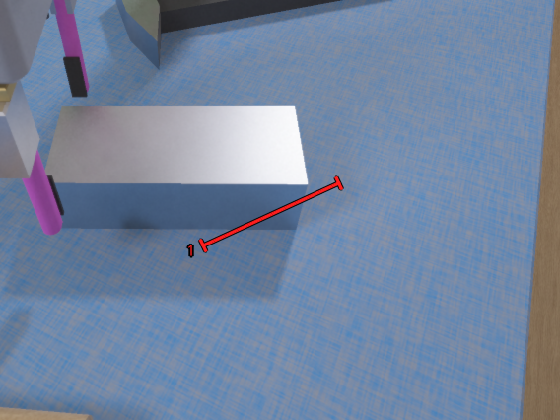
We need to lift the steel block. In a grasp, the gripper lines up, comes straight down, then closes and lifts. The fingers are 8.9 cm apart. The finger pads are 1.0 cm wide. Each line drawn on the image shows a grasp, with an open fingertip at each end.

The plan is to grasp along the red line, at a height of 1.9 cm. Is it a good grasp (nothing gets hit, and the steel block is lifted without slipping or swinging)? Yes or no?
No
